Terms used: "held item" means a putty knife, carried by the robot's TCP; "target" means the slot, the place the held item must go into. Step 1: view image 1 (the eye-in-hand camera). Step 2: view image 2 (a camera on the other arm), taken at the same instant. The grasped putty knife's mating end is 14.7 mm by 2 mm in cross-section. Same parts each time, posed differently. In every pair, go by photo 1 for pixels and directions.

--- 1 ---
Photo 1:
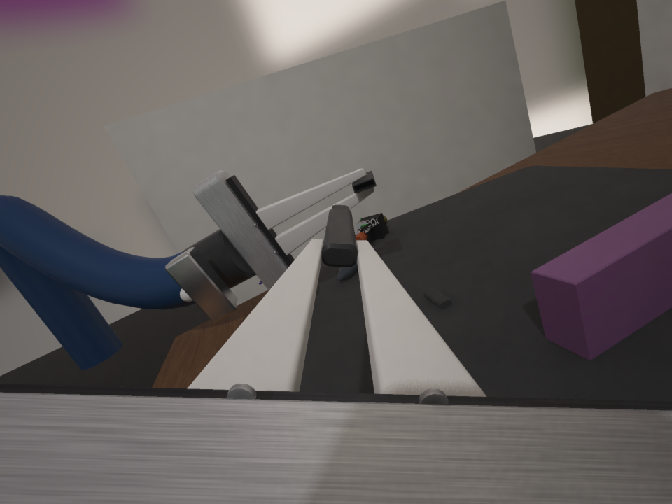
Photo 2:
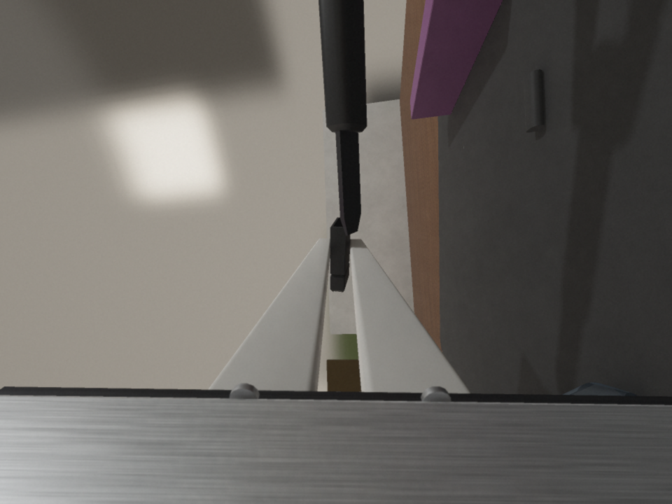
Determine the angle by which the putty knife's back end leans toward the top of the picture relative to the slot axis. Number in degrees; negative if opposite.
6

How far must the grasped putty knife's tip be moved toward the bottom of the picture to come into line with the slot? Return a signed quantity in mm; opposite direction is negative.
-18

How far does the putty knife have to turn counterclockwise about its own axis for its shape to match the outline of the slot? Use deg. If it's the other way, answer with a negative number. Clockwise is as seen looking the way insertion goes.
23

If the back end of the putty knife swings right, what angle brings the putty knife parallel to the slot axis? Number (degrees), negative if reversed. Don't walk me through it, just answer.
-2

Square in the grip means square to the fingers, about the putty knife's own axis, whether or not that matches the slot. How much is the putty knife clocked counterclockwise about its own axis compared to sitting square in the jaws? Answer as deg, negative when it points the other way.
-1

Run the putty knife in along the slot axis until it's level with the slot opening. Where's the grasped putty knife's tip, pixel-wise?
(340, 204)

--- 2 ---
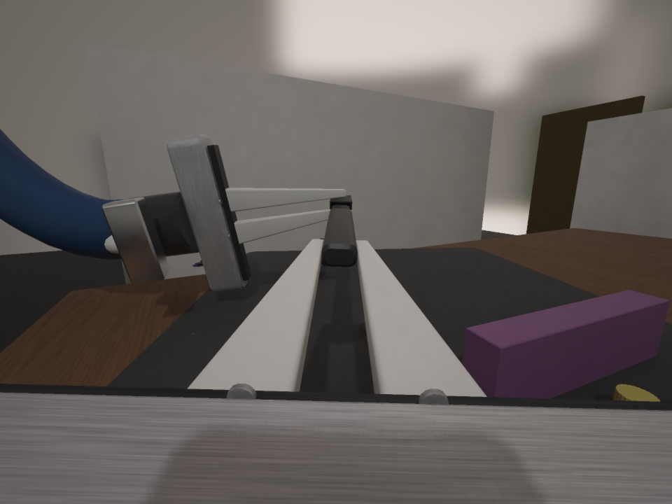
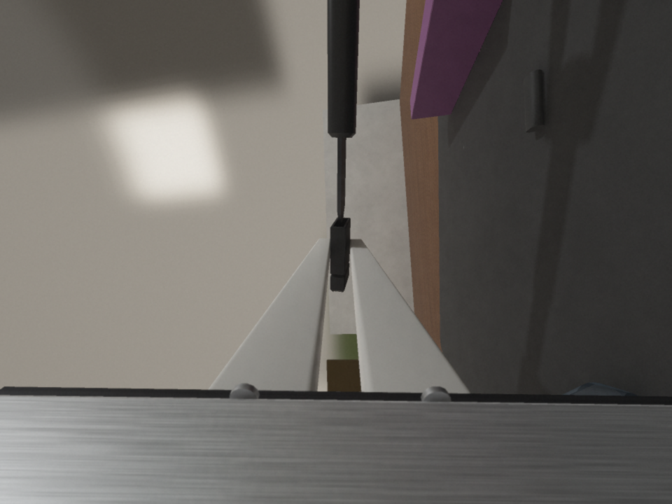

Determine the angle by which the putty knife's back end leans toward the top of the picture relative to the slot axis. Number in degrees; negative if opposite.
0

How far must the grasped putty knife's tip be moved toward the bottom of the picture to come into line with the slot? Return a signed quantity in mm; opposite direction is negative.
0

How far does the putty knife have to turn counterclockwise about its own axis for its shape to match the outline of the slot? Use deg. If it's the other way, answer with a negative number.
0

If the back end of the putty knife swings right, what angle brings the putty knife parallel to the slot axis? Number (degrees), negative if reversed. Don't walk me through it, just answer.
0

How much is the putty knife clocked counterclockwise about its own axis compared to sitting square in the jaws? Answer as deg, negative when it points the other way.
0

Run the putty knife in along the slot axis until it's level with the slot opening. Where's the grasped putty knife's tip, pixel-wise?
(340, 205)

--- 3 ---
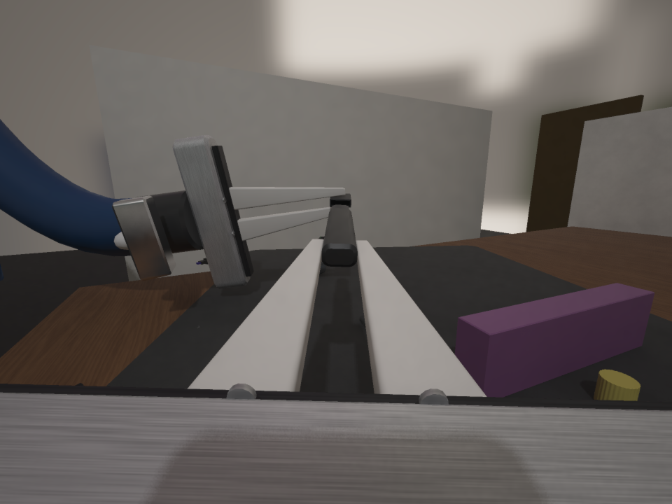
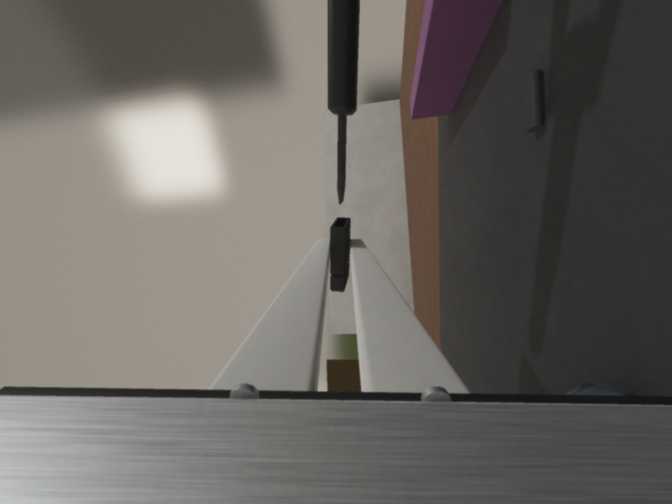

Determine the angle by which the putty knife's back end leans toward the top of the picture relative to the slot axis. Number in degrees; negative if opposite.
0

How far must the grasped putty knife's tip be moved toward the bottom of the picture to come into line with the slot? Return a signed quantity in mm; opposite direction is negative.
0

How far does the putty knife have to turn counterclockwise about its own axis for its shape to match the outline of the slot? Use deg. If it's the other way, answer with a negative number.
0

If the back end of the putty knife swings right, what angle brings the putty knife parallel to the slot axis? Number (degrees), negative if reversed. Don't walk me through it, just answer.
0

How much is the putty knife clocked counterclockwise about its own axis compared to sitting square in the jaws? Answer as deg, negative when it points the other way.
0

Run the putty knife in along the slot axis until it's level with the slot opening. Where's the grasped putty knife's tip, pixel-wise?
(340, 203)

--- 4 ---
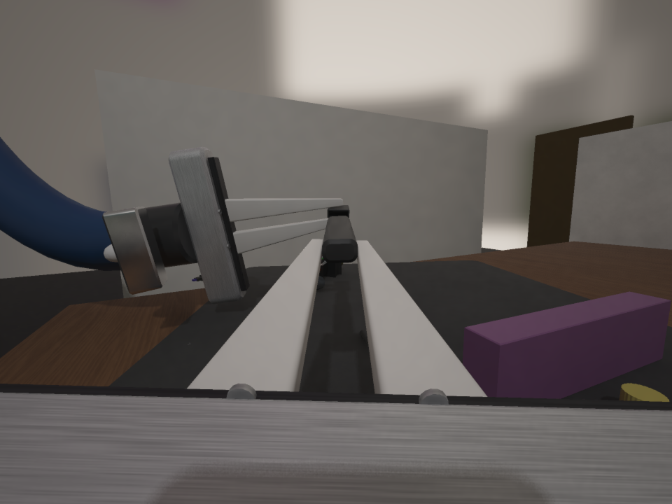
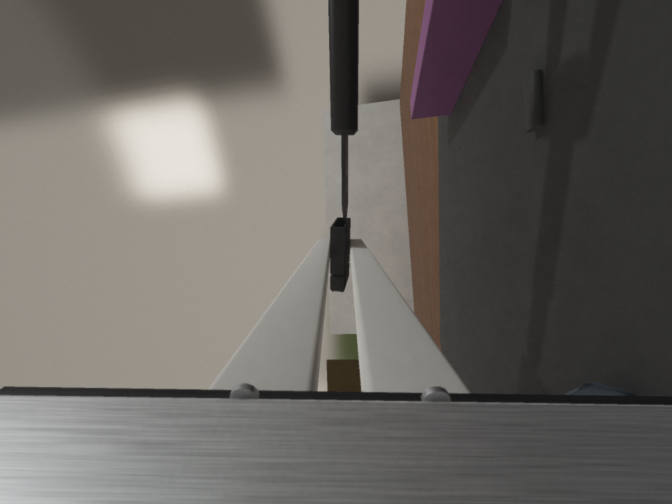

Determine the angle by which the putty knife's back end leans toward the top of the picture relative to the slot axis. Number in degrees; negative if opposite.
2

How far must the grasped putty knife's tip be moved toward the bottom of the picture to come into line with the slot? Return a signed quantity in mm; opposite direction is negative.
-2

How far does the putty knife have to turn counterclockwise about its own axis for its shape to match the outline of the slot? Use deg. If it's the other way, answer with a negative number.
-3

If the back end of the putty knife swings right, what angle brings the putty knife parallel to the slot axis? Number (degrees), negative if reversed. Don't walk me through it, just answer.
-1

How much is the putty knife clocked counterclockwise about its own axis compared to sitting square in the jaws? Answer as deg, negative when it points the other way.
4

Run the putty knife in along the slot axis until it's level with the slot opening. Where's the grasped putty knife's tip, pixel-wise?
(338, 216)
